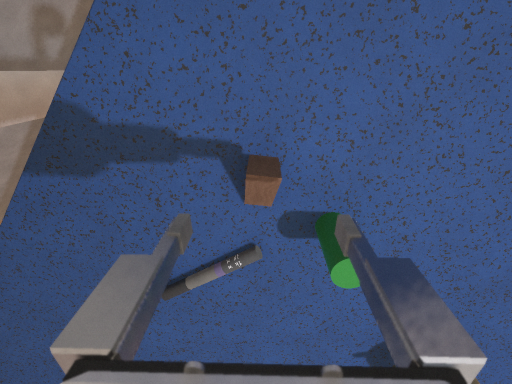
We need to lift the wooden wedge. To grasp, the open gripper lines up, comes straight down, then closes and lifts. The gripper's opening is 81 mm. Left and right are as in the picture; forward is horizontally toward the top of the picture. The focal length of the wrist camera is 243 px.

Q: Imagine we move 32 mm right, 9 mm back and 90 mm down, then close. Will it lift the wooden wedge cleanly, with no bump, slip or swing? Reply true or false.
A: false
